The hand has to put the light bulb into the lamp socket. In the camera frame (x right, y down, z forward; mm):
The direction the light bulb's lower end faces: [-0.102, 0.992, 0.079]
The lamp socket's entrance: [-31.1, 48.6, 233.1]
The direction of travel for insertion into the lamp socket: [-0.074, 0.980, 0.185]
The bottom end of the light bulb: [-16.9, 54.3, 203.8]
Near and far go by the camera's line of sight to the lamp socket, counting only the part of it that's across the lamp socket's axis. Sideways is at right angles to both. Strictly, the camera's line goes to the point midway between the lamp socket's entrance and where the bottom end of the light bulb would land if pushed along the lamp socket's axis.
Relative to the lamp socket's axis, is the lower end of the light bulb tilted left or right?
left
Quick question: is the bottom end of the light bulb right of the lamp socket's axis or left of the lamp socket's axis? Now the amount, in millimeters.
right, 12 mm
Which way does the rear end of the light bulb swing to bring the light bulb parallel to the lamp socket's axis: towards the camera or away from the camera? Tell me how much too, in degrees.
towards, 6.0°
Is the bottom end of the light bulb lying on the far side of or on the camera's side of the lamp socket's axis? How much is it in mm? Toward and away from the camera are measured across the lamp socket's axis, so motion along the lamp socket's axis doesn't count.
camera's side, 31 mm
